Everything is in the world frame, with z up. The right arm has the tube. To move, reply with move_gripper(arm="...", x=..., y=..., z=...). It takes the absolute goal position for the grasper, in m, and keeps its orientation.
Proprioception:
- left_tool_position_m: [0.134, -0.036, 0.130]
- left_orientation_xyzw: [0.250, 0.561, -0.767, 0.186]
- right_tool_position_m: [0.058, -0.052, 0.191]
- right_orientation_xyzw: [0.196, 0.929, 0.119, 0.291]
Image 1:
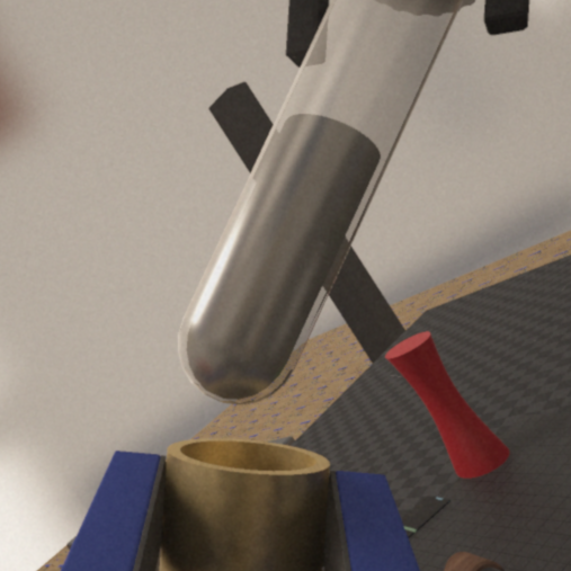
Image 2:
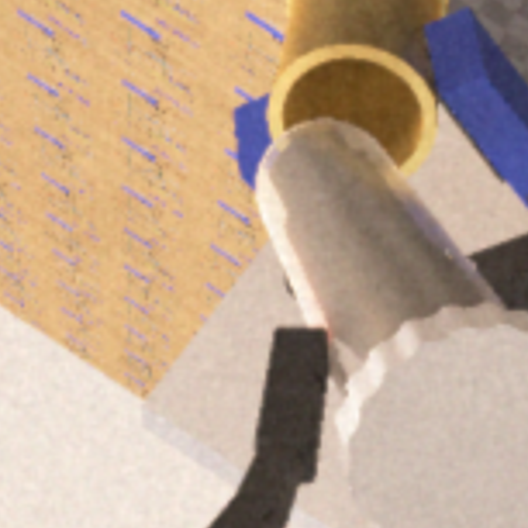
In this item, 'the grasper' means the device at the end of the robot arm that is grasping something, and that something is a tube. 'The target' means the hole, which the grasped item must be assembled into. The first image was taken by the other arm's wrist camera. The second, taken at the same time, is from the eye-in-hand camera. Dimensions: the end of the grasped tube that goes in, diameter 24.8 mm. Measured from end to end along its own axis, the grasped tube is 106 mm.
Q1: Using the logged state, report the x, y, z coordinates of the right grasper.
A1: [0.058, -0.052, 0.191]
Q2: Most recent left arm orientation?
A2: [0.250, 0.561, -0.767, 0.186]
